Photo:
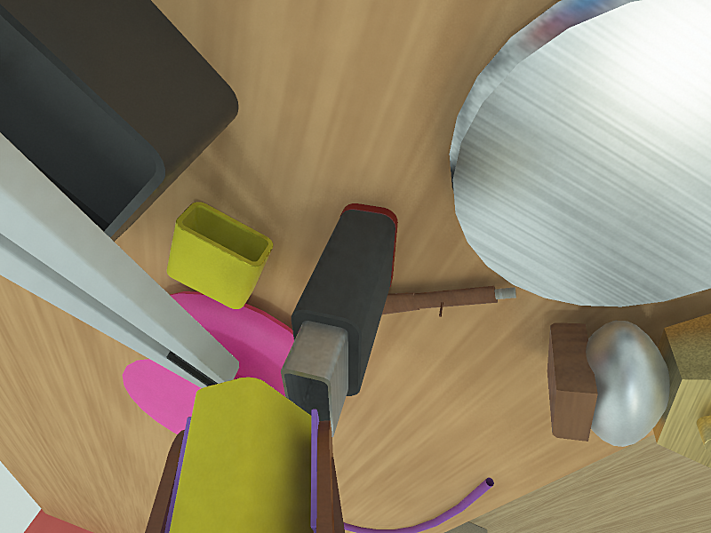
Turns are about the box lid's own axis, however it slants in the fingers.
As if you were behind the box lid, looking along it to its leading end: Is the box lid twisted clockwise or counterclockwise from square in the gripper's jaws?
Counterclockwise
